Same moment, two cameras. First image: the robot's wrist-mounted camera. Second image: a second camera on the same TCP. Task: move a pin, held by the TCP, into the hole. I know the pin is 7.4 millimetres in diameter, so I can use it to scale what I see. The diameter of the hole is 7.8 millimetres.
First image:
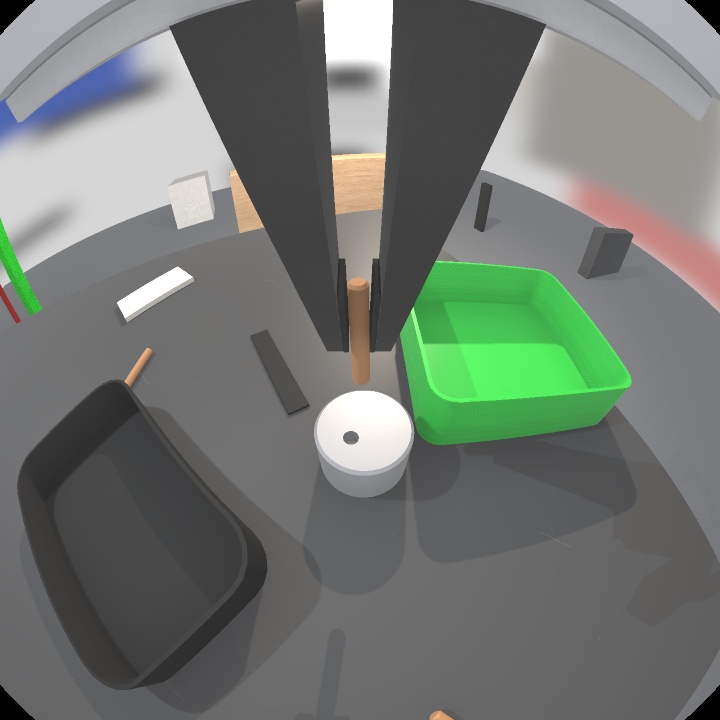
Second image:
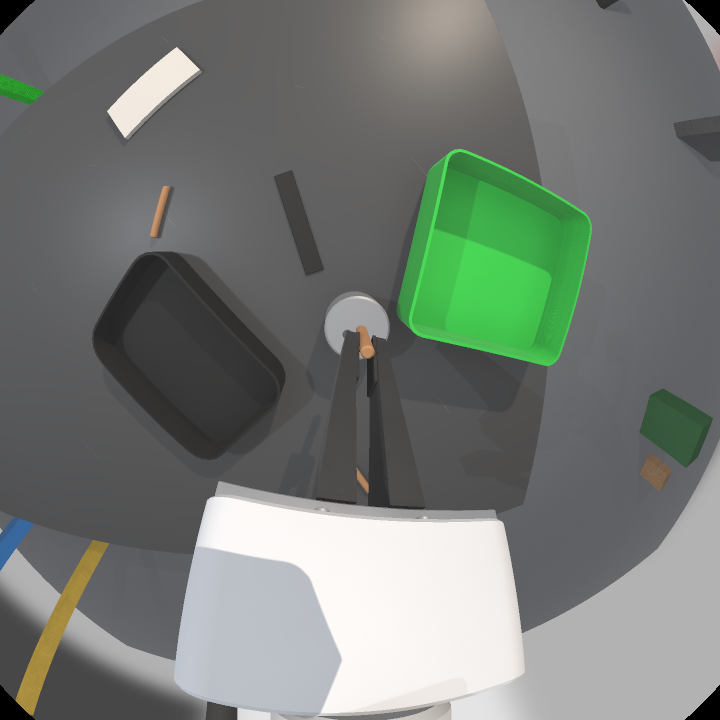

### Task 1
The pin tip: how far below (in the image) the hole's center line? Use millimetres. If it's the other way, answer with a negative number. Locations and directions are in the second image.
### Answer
-10
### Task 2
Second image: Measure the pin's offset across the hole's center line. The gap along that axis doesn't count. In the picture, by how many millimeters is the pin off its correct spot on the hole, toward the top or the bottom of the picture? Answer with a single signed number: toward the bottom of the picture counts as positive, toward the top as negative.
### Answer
-10 mm
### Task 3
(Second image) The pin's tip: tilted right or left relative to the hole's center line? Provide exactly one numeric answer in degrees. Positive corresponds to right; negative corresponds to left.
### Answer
2
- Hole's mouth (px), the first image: (350, 437)
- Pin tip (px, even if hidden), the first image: (361, 379)
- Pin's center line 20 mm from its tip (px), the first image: (360, 346)
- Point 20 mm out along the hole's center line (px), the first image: (349, 415)
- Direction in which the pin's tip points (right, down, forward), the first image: [0.03, 0.69, 0.72]
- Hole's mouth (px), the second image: (347, 334)
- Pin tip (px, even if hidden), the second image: (361, 330)
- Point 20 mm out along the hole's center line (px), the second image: (348, 341)
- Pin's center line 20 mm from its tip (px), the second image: (363, 338)
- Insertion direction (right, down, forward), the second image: [-0.09, -0.33, 0.94]
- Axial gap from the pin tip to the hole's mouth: 30 mm
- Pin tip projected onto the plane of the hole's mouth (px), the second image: (357, 321)
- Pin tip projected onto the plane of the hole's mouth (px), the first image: (361, 417)
